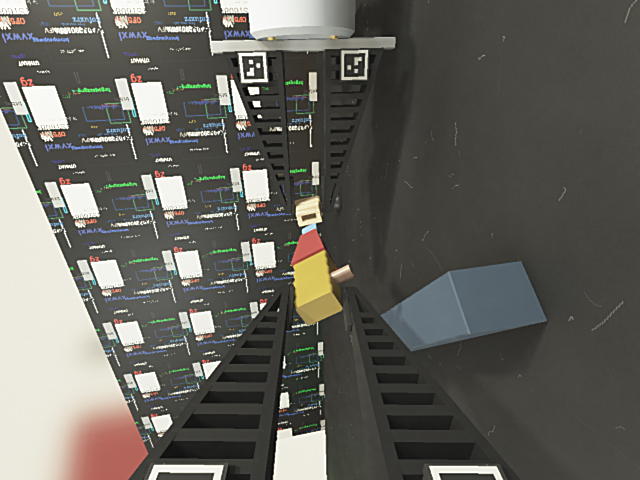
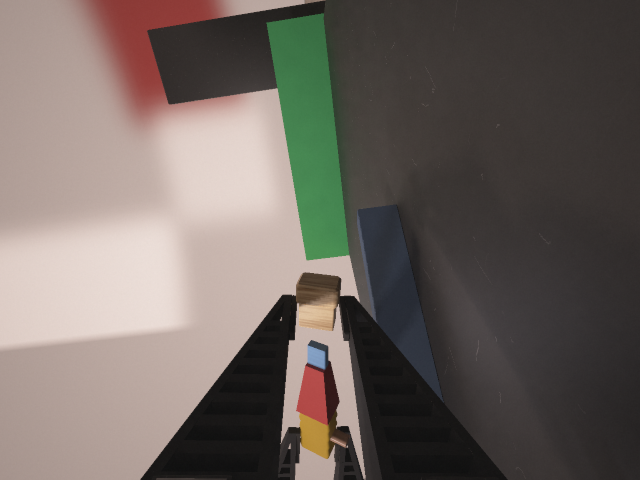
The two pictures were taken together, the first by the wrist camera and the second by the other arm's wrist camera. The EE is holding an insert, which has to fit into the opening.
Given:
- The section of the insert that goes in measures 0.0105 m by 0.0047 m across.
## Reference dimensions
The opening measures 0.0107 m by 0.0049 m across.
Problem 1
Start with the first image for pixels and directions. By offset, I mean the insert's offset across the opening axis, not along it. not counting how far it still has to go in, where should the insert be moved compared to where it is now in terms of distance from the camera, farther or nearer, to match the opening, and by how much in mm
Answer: nearer, 1.3 mm

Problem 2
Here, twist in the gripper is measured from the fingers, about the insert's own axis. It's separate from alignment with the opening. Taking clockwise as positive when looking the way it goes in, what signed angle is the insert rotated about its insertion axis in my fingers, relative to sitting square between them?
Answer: -30°

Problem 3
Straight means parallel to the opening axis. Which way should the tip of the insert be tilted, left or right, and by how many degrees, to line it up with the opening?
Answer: Right, 2 degrees

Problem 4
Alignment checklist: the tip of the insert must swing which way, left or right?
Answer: right

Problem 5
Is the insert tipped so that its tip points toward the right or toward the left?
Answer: Its tip points toward the left.

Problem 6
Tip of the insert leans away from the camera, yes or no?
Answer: No

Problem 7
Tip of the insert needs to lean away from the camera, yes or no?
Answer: Yes

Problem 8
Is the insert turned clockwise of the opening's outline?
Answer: No.

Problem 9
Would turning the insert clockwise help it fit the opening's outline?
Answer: Yes.

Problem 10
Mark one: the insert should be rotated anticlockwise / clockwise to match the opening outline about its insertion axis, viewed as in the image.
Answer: clockwise
